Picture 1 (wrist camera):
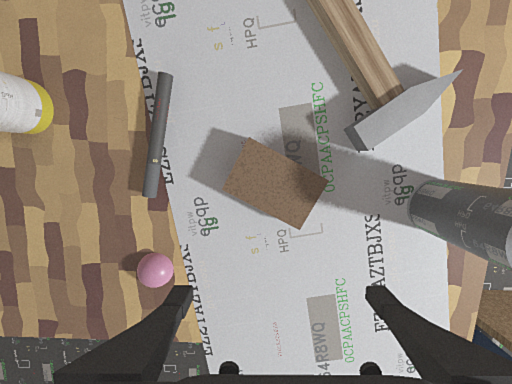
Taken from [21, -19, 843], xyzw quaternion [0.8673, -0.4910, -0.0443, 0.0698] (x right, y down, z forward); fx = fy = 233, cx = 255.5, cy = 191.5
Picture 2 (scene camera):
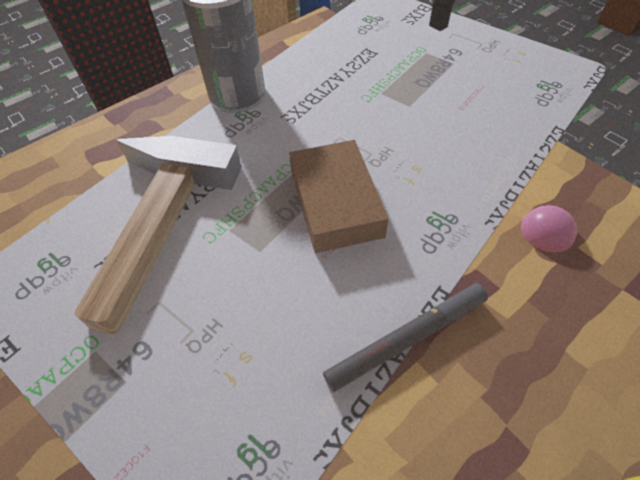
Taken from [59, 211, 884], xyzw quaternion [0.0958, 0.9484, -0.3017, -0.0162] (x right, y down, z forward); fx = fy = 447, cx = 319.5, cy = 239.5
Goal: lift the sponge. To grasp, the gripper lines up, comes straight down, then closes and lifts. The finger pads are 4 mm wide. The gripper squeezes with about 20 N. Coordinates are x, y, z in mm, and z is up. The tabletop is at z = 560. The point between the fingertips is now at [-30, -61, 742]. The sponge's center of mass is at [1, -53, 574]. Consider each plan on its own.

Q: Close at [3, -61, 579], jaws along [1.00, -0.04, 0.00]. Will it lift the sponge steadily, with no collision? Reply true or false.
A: true

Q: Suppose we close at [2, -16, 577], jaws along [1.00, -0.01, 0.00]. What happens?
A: It's held firmly, and lifts cleanly.

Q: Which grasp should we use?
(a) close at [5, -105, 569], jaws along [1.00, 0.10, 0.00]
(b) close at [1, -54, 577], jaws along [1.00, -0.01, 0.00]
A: (b)

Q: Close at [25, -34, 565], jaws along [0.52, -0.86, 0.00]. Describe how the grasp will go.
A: It slips out as the fingers close.

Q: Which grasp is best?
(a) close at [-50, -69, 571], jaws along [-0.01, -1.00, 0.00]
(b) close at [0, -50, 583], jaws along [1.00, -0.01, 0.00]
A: (b)

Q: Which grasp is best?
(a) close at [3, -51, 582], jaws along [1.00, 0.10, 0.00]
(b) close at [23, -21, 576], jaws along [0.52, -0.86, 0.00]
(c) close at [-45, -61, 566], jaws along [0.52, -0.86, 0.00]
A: (a)
